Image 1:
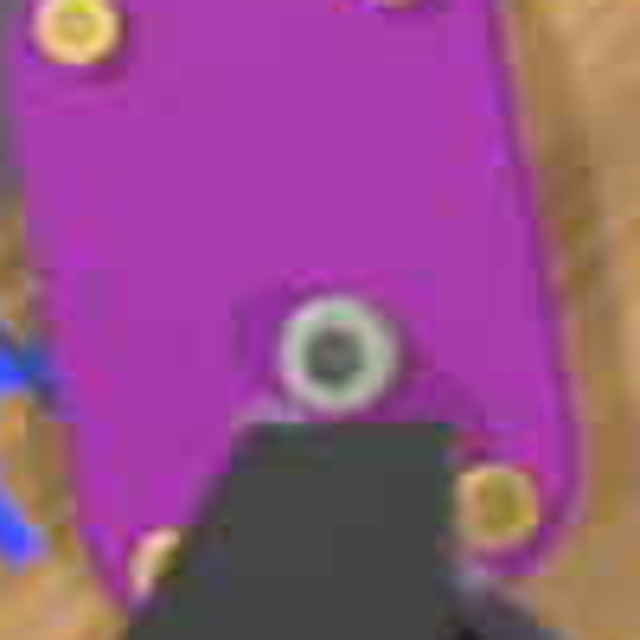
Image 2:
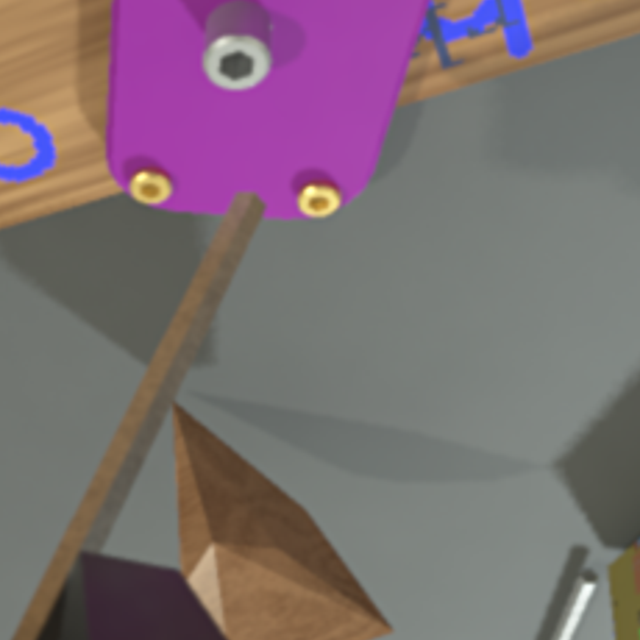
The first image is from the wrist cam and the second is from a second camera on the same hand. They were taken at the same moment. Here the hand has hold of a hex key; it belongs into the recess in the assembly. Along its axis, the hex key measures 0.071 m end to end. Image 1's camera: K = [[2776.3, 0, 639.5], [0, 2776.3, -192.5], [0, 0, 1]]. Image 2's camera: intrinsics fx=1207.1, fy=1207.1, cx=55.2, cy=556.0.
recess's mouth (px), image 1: (333, 357)
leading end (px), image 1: (265, 429)
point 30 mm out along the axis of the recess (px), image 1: (259, 416)
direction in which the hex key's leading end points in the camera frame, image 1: [-0.30, 0.05, 0.95]
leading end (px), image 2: (249, 204)
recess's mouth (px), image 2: (236, 65)
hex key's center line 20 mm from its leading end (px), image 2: (171, 362)
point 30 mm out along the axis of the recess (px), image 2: (223, 318)
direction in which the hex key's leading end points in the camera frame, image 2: [0.39, -0.78, 0.48]
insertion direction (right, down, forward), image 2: [0.10, -0.90, 0.42]
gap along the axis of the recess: 19 mm
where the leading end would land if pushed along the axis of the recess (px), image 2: (256, 53)
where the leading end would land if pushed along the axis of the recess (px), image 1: (311, 391)
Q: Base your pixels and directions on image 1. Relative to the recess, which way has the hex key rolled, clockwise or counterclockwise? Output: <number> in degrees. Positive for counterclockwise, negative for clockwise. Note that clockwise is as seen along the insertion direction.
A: -11
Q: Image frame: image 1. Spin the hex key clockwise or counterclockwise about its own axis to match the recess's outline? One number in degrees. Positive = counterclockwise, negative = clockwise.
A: 11
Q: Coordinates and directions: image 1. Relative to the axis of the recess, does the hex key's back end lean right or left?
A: right
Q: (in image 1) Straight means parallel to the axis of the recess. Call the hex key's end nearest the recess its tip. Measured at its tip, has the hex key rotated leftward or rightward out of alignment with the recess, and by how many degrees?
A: Leftward, 18°
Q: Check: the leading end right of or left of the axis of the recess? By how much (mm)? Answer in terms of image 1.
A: 1 mm left
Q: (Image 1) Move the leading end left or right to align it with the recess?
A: right
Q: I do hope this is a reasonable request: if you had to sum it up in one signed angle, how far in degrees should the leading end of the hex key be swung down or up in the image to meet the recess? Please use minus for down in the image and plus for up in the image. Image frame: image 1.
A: -3°
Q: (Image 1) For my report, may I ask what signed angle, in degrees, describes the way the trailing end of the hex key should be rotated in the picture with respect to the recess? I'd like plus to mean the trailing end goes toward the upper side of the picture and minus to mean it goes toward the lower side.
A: +3°
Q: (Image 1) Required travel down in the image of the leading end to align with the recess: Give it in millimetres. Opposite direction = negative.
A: -2
